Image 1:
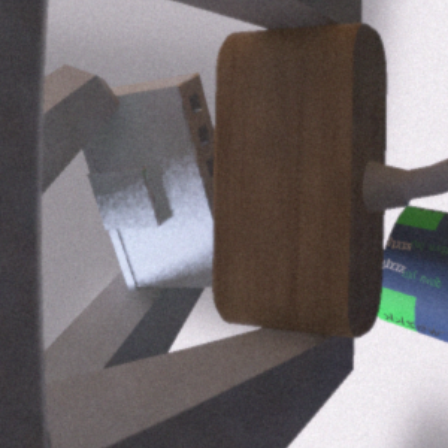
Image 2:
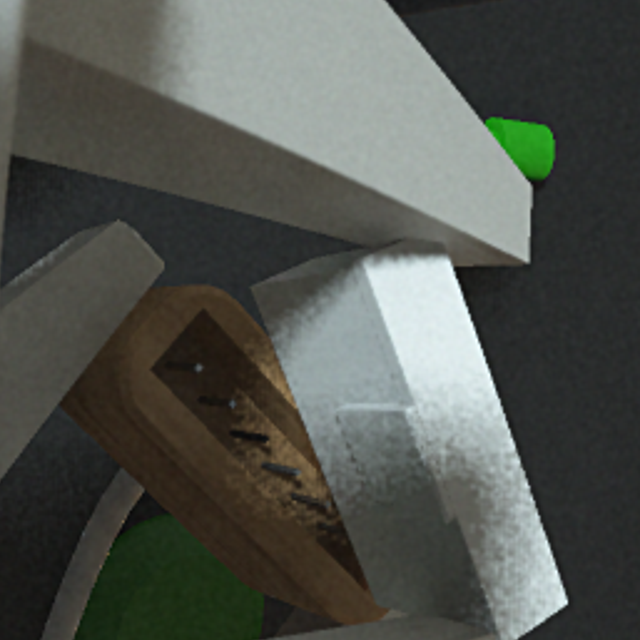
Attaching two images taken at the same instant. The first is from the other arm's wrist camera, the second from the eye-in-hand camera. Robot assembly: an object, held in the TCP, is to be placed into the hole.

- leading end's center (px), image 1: (216, 182)
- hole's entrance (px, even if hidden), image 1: (238, 183)
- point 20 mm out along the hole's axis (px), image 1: (142, 181)
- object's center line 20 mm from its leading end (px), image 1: (127, 189)
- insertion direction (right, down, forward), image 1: [0.90, 0.05, -0.44]
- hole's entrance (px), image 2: (288, 457)
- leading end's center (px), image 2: (344, 435)
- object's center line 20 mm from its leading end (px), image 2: (447, 440)
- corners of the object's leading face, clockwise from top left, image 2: (249, 286), (312, 258), (430, 569), (375, 604)
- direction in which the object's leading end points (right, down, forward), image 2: [-0.54, -0.07, 0.84]
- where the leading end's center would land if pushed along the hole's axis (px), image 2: (311, 430)
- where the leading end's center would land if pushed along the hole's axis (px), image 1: (250, 182)
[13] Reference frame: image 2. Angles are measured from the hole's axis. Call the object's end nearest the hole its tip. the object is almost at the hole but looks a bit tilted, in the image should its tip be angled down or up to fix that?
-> its tip should be angled up.
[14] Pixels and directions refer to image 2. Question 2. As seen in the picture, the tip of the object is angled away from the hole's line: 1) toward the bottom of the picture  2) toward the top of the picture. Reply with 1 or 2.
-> 1
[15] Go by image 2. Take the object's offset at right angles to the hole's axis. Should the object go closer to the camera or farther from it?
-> Closer
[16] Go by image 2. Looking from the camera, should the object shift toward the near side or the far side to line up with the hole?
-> Near side
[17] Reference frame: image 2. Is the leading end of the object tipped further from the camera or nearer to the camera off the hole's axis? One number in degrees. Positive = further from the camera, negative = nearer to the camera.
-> +4
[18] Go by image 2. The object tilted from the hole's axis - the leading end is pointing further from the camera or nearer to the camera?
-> further
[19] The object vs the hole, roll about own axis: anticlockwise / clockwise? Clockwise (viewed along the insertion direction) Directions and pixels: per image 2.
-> clockwise
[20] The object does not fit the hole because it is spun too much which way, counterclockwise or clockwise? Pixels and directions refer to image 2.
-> clockwise
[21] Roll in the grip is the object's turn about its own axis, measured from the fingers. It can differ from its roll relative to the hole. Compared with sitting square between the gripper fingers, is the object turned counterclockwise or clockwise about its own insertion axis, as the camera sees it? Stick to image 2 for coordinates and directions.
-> Counterclockwise
